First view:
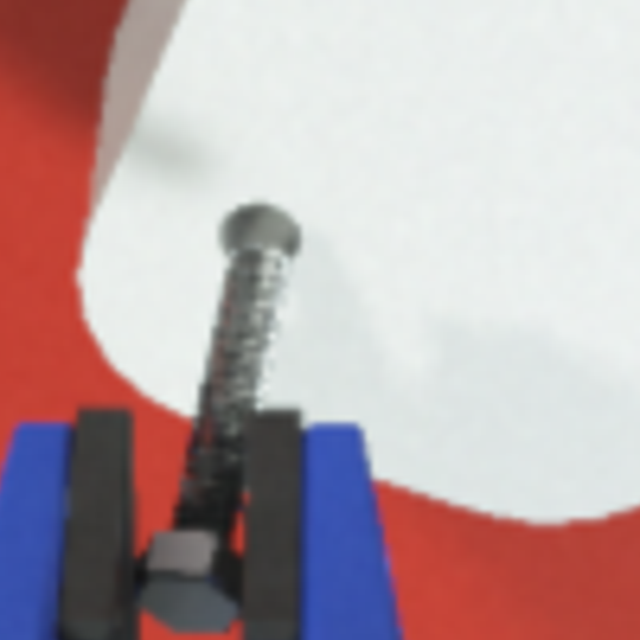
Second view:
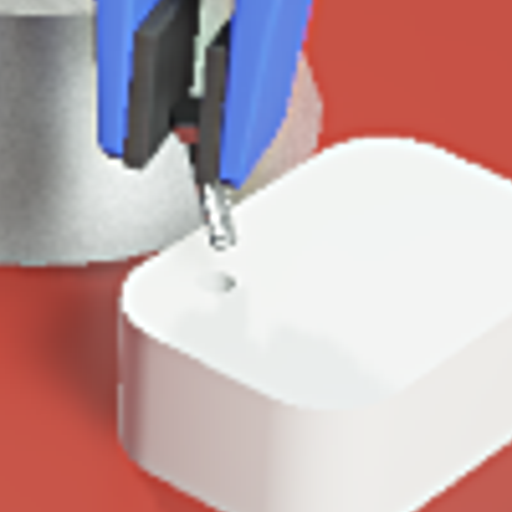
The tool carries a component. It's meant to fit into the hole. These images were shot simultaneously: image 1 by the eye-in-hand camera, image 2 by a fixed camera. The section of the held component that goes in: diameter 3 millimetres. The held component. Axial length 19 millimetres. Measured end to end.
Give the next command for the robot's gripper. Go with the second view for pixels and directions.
Tilt the component's tail end 11° to the right and 13° further from the camera, pivoting on its tip. Move the component 1 mm to the left and 1 mm nearer to the camera. Then guide it straight in.
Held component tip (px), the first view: (259, 262)
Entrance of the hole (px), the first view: (259, 237)
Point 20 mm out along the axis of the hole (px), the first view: (238, 516)
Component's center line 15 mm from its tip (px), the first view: (202, 533)
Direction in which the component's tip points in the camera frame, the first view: [0.16, -0.83, 0.53]
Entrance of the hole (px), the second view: (216, 282)
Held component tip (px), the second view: (224, 241)
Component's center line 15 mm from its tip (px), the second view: (198, 137)
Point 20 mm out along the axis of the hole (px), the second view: (223, 113)
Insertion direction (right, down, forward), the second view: [-0.02, 0.86, 0.52]
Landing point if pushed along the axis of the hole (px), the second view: (223, 274)
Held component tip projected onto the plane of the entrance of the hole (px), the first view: (263, 210)
